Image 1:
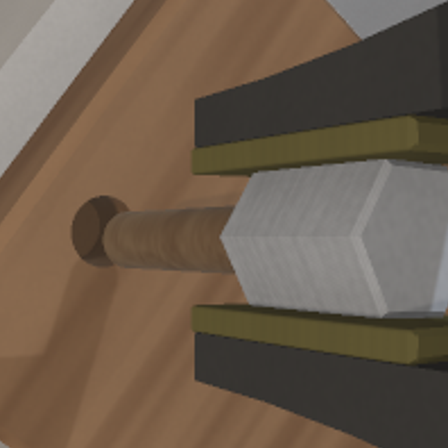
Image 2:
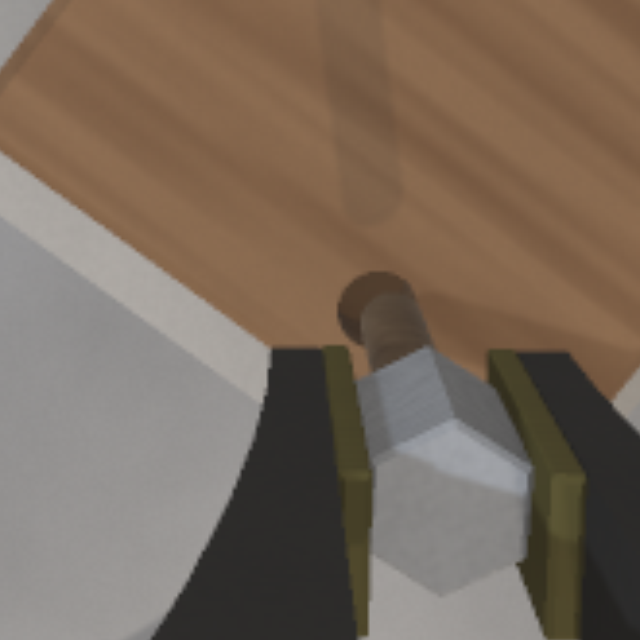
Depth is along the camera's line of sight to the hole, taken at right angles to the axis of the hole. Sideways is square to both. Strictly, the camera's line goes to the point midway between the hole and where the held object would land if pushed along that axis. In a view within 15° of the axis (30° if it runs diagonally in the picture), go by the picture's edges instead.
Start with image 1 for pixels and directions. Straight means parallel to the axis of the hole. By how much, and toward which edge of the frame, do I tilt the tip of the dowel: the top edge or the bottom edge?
3.7° toward the top edge
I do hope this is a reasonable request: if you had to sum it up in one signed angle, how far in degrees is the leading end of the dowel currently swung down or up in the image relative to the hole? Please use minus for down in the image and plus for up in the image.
-3.7°
